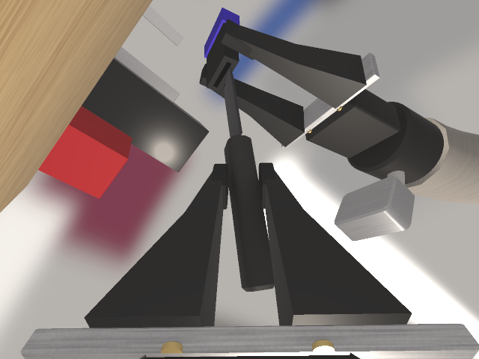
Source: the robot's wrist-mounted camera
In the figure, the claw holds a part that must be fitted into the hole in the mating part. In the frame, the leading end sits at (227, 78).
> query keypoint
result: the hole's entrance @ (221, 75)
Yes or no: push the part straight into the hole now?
No. Tilt the part's tail end 5° to the left, pivoting on its leading end. Twist it 15° clockwise, as seen from its tail end. Shift the part 0.37 cm to the left and 0.07 cm nearer to the camera. Then push it straight in.

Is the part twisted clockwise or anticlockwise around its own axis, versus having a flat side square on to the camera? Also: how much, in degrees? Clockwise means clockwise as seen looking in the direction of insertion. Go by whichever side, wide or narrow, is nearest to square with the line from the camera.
17° clockwise

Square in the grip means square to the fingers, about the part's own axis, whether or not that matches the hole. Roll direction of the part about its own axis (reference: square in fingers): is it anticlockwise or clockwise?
Clockwise
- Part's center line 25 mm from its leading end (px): (231, 108)
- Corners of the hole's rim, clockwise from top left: (227, 61), (231, 63), (217, 87), (212, 86)
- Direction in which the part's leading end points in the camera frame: [-0.13, -0.92, 0.36]
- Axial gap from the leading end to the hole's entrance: 0.23 cm
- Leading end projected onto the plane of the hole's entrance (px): (227, 76)
